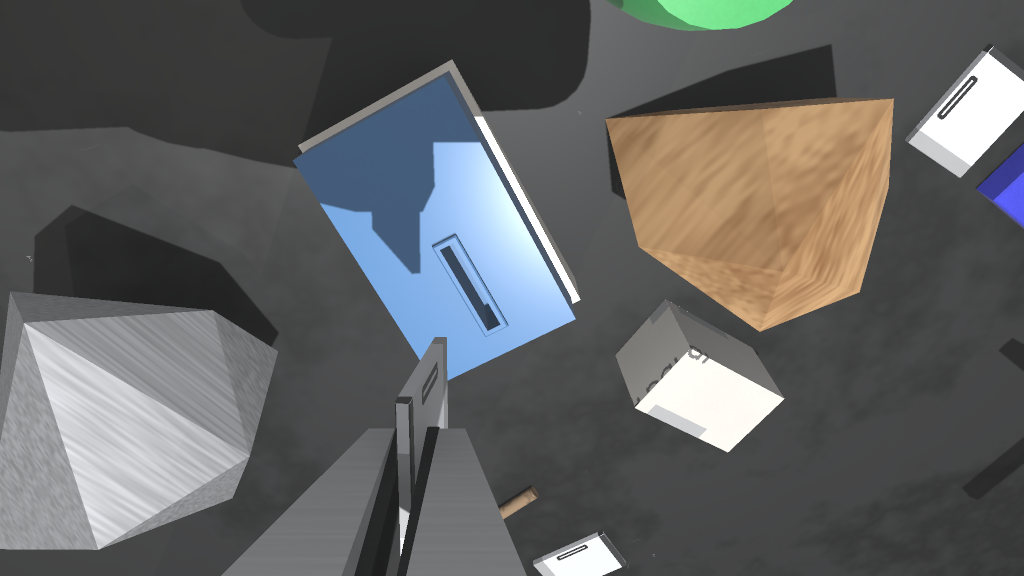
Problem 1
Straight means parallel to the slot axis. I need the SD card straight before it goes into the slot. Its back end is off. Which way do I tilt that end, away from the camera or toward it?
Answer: Away from the camera.

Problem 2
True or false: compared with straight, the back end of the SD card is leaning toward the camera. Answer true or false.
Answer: true

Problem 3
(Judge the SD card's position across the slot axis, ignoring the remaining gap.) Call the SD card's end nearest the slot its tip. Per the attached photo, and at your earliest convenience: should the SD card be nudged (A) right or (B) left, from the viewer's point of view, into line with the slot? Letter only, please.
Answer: A

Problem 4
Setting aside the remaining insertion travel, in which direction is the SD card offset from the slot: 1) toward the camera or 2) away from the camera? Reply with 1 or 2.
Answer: 1

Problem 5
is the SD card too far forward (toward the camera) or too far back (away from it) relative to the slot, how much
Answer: too far forward, 2.6 mm

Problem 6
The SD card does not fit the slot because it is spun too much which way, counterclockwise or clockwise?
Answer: clockwise

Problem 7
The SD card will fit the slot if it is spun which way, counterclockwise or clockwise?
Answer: counterclockwise

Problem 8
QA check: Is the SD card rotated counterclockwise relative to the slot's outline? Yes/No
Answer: No

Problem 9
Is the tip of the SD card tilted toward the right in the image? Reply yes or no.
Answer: yes
